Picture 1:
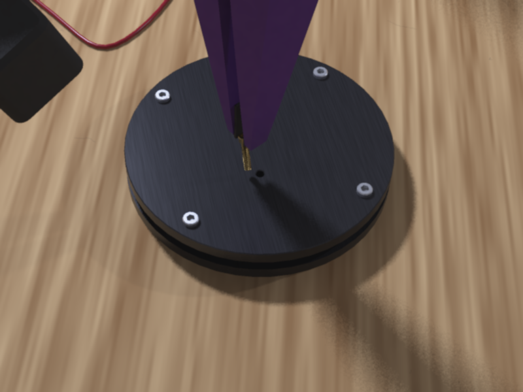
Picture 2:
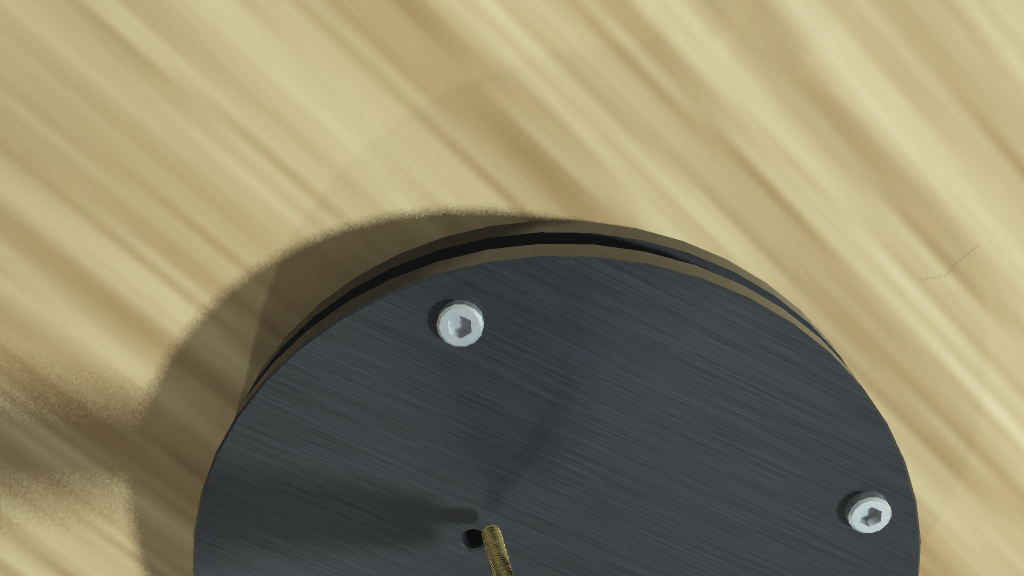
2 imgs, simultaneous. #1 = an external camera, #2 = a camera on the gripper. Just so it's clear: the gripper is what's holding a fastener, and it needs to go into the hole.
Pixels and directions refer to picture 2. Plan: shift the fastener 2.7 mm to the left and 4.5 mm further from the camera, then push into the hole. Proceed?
No. Swing the fastener's back end 10.9° to the left, pivoting on its tip. Then make that move, and guide it straight in.
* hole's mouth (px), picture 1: [260, 173]
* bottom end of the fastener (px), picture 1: [247, 168]
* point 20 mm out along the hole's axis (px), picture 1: [261, 142]
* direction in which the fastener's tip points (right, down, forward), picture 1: [0.09, 0.72, 0.69]
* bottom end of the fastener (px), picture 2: [491, 532]
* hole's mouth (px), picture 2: [473, 540]
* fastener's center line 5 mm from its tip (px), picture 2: [496, 552]
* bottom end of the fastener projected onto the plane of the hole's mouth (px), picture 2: [491, 517]
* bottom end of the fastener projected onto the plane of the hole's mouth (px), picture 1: [247, 174]
